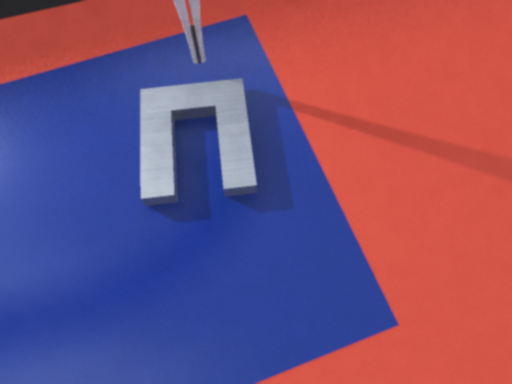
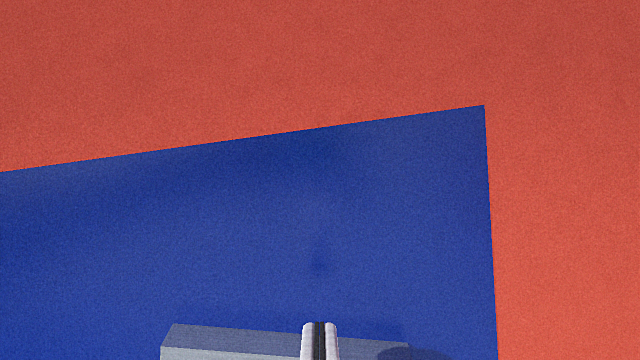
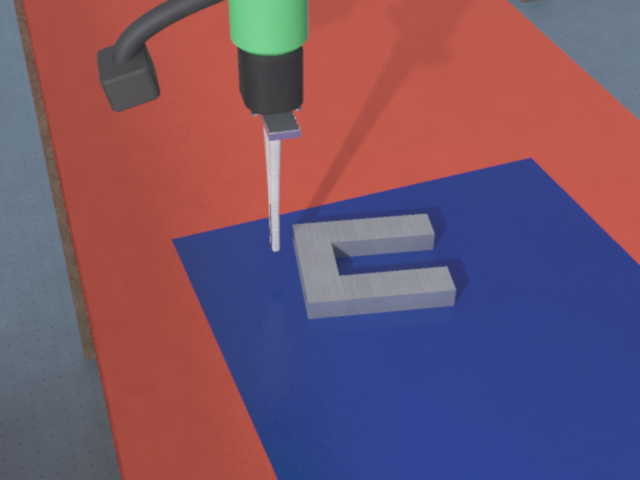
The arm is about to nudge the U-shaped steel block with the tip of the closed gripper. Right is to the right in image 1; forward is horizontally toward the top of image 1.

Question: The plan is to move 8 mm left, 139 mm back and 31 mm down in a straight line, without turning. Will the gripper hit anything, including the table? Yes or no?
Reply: Yes
